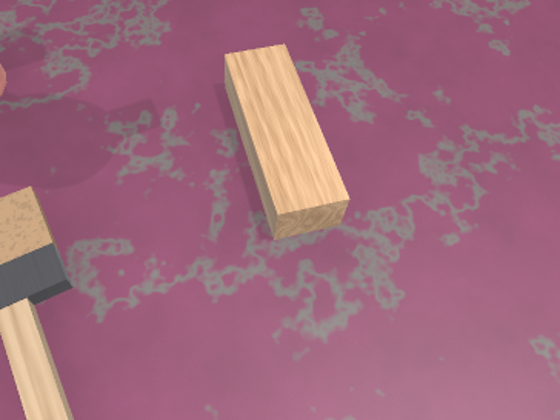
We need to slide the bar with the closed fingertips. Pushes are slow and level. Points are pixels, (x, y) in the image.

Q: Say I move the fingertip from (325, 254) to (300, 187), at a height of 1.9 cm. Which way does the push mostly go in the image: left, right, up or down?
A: up

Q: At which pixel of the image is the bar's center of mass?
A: (279, 136)

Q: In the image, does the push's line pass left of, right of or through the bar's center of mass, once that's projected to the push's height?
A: Through it

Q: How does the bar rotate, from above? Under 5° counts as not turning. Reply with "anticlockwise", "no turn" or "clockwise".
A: no turn
